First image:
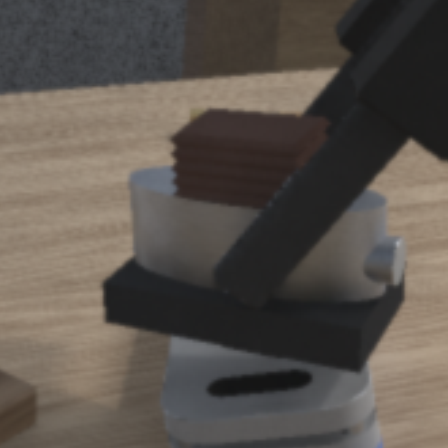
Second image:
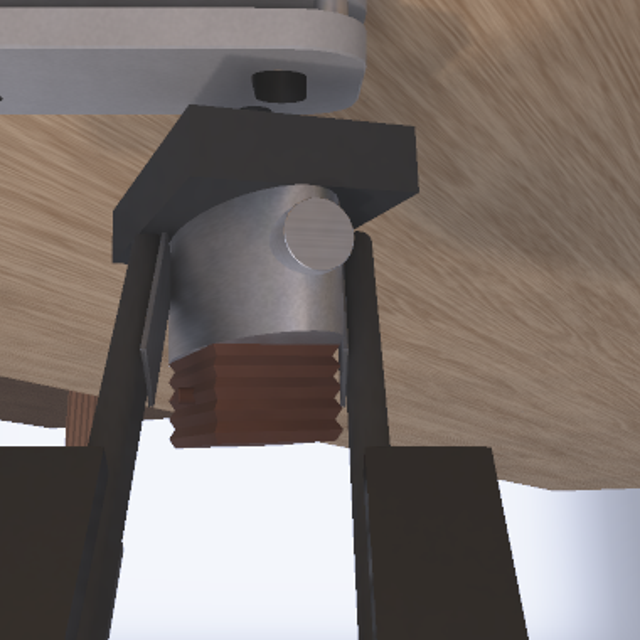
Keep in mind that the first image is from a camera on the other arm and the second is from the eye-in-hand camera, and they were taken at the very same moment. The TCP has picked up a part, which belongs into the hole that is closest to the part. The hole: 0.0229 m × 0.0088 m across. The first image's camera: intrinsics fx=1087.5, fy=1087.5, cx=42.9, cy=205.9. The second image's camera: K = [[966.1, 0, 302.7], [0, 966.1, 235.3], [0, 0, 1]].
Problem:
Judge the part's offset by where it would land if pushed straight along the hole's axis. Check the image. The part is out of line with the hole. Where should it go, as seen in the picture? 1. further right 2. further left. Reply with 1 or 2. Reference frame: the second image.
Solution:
1
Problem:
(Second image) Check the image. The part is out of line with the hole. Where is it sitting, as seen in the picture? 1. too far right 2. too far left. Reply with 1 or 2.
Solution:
2
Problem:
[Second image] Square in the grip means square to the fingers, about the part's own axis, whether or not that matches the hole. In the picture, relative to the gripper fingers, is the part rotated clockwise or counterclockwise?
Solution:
It's rotated clockwise.
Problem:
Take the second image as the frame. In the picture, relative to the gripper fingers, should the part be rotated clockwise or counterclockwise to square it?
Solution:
It should be rotated counterclockwise.
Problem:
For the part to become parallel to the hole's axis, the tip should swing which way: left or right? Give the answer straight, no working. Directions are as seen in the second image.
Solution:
right
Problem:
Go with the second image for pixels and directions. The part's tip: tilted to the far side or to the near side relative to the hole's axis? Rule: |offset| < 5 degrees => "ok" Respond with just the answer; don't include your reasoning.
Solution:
far side
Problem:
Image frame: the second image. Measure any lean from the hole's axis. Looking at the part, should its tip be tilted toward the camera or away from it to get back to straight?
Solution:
toward
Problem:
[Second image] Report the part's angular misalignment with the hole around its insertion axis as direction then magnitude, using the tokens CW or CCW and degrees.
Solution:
CW 21
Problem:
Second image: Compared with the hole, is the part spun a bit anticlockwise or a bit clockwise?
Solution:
clockwise
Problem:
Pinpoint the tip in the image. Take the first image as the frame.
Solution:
(254, 346)
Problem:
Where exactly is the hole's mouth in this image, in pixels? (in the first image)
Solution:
(258, 383)
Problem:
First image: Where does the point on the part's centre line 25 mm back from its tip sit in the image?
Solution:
(252, 243)
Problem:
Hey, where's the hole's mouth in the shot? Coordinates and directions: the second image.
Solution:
(279, 87)
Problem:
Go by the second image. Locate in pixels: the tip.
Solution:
(243, 123)
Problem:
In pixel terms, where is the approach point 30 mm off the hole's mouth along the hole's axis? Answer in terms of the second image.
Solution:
(279, 271)
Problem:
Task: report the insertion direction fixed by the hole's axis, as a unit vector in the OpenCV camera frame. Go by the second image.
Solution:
[0.00, -1.00, 0.08]
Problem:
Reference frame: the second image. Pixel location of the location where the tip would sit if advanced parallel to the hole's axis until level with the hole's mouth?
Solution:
(243, 87)
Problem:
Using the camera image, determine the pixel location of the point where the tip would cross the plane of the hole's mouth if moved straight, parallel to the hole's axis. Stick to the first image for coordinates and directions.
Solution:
(258, 370)
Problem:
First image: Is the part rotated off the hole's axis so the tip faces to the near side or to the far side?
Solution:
far side
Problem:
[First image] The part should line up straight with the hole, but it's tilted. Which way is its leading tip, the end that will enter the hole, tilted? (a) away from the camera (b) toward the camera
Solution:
a
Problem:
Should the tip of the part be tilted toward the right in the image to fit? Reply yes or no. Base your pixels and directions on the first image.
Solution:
yes
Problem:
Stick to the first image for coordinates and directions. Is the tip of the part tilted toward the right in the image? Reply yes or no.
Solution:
no
